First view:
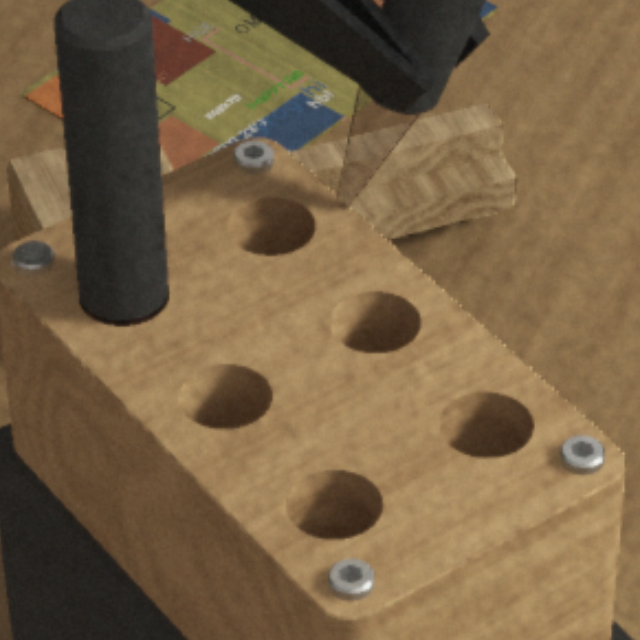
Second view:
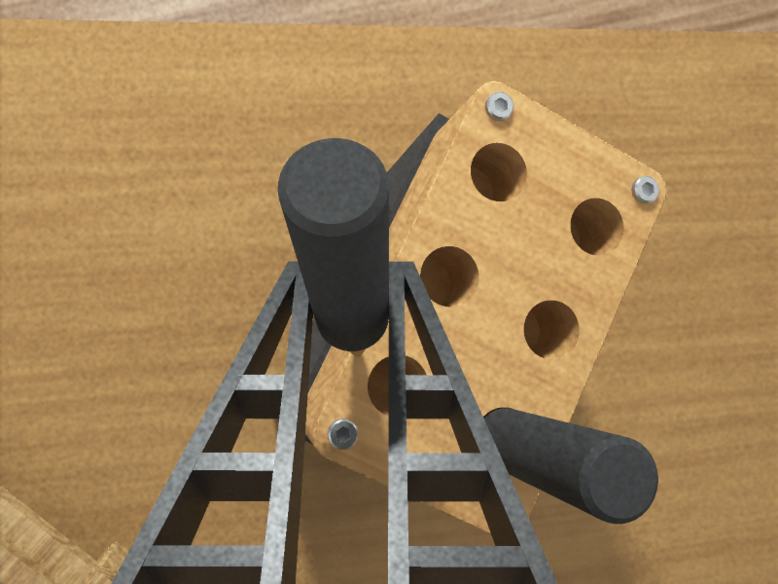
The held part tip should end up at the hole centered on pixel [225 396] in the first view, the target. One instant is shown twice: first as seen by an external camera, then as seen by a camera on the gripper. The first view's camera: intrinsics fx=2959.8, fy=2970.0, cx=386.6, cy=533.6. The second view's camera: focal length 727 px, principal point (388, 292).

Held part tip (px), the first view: (342, 204)
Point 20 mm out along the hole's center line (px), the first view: (220, 281)
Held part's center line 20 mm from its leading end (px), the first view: (392, 94)
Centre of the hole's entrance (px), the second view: (551, 329)
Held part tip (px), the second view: (357, 351)
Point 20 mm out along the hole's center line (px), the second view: (598, 328)
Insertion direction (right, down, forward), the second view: [-0.20, 0.07, 0.98]
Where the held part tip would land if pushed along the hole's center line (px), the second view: (357, 351)
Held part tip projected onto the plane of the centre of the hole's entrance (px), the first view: (342, 207)
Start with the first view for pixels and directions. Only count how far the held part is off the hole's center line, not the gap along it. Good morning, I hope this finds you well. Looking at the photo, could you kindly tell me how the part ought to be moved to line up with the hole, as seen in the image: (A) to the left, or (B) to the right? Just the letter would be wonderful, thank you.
A
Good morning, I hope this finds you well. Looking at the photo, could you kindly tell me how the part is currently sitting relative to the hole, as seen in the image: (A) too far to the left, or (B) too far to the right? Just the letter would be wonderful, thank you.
B
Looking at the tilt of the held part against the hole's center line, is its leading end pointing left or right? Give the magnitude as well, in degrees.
20° left
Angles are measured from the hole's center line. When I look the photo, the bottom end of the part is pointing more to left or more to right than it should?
left
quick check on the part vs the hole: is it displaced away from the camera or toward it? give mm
away from the camera, 37.7 mm
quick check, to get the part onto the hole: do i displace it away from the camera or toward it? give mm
toward the camera, 37.7 mm
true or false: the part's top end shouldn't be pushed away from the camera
true
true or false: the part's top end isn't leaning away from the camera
false
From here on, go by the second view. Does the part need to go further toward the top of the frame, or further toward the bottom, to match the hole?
Further toward the top
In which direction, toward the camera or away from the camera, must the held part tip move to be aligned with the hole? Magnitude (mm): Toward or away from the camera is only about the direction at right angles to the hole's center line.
40.9 mm away
